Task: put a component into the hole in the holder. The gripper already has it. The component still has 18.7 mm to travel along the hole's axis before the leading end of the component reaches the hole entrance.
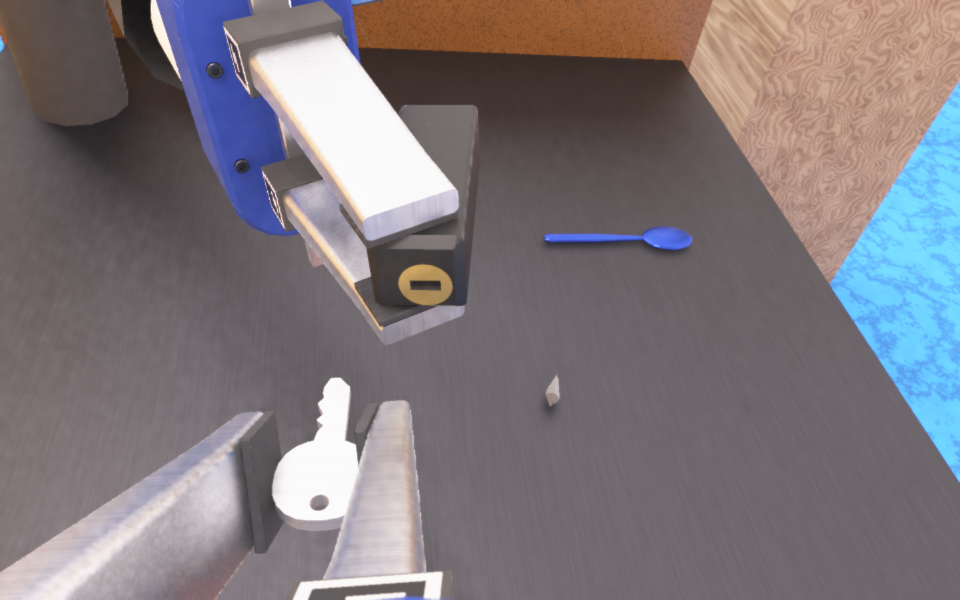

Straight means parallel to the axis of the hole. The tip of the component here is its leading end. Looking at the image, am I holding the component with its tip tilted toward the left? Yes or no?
Yes
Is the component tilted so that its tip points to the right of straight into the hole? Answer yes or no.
no
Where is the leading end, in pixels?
(336, 382)
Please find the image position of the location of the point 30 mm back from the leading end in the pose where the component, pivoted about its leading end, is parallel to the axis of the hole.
(308, 491)
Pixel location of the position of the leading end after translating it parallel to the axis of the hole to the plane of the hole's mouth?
(350, 327)
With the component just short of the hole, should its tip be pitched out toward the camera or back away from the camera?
Out toward the camera
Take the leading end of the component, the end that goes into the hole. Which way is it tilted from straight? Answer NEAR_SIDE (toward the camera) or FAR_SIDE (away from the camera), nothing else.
FAR_SIDE
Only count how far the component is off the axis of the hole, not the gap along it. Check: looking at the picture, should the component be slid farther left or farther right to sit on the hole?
Farther right
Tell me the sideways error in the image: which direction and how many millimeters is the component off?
Left, 16.1 mm
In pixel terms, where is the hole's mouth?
(425, 285)
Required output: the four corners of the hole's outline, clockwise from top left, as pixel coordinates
(409, 280), (440, 280), (441, 290), (410, 290)
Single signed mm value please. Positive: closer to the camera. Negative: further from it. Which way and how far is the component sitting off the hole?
-19.5
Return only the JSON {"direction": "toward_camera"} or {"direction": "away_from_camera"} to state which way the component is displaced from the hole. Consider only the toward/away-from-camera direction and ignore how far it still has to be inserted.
{"direction": "away_from_camera"}
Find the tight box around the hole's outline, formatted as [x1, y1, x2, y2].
[409, 280, 441, 290]
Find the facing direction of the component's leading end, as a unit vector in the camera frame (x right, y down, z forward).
[-0.06, -0.64, 0.77]
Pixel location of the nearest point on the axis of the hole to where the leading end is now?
(416, 340)
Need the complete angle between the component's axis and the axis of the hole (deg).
6.9°
